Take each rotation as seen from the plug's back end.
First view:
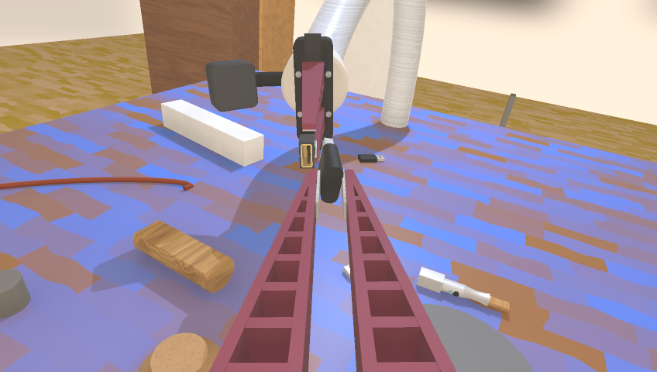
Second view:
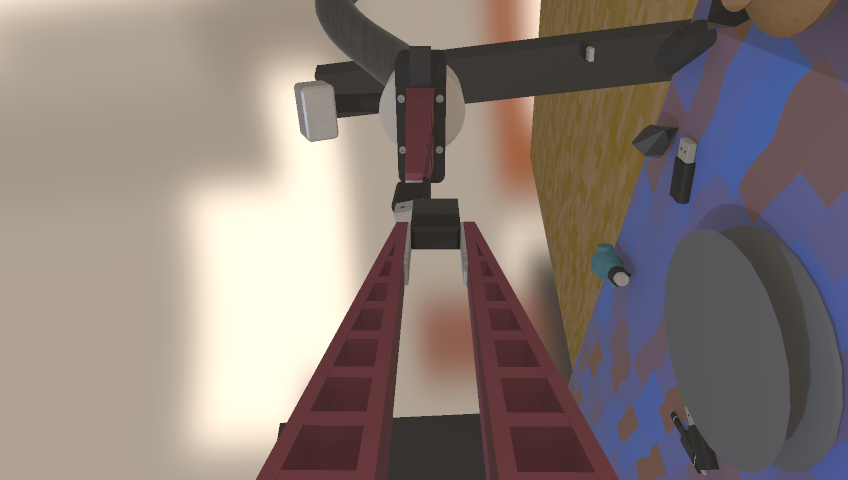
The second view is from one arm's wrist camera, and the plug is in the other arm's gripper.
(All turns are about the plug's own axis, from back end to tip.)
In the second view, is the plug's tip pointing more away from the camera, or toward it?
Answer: Toward

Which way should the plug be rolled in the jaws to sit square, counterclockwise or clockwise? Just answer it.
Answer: Counterclockwise
